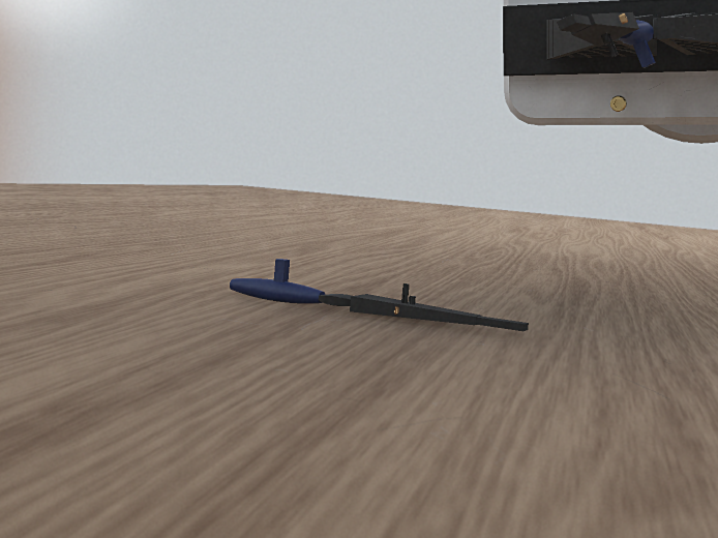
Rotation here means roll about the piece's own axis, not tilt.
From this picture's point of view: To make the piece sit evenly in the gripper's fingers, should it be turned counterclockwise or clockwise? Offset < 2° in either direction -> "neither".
clockwise
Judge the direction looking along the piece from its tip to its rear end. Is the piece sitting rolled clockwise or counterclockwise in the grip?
counterclockwise
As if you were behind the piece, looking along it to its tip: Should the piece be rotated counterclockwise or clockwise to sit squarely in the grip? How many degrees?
23° counterclockwise
